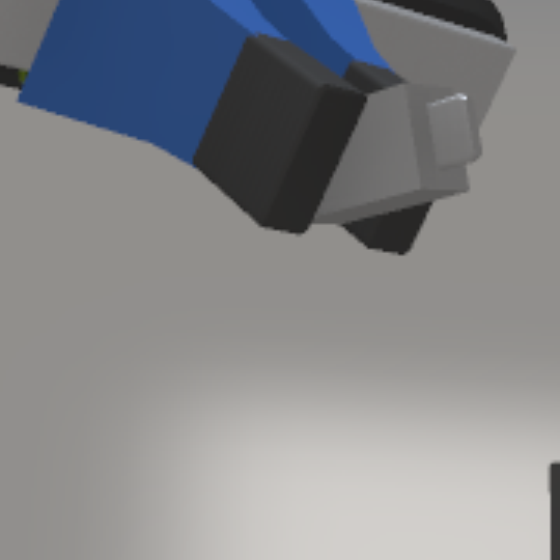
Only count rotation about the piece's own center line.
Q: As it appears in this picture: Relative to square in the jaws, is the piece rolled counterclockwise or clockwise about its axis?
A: Counterclockwise
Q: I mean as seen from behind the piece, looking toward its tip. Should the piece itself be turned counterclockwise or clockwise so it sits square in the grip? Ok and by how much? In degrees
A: 7 deg counterclockwise
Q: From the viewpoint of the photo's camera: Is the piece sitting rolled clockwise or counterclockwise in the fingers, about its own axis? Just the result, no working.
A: Counterclockwise
